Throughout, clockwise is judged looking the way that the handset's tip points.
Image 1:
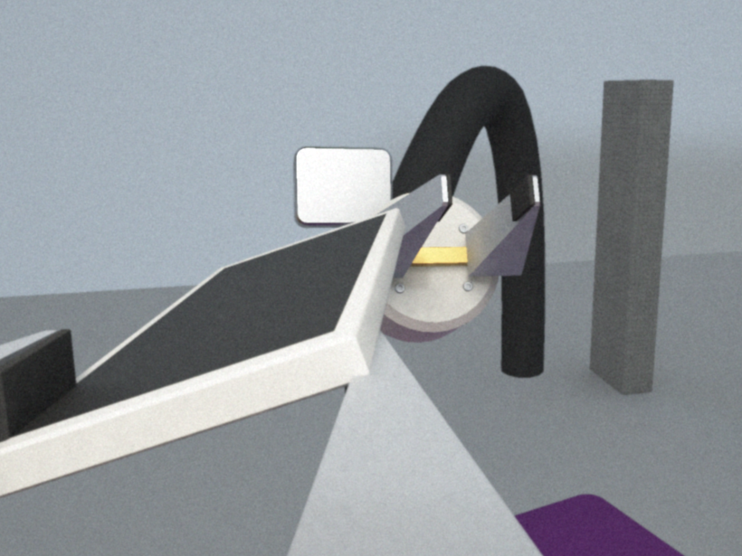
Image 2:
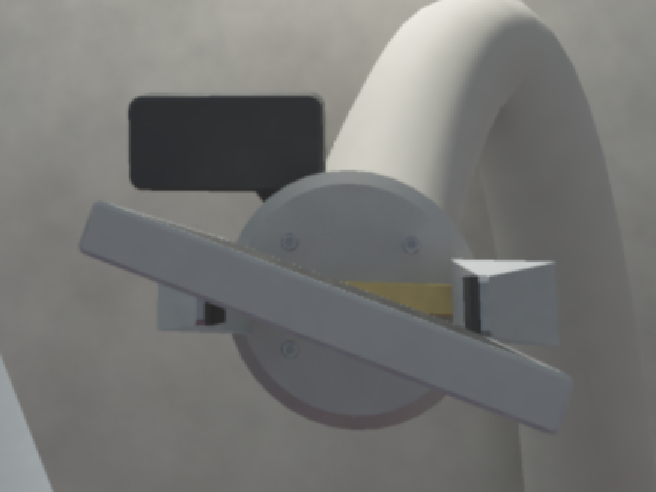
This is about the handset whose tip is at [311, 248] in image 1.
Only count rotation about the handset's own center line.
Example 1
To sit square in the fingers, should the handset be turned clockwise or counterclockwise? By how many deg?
Clockwise, 19°
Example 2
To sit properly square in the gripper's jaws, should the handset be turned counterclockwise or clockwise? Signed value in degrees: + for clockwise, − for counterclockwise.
19
